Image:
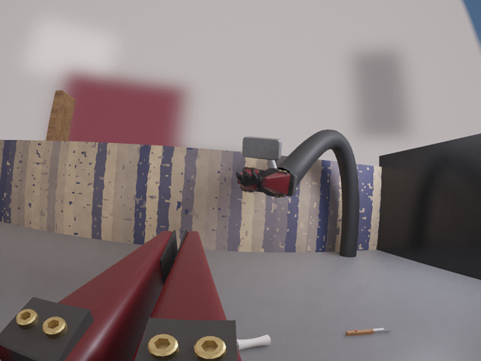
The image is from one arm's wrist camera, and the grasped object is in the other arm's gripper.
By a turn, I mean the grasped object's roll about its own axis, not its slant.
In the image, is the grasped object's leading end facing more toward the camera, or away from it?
toward
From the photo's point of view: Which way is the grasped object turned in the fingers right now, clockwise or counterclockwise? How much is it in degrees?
counterclockwise, 18°
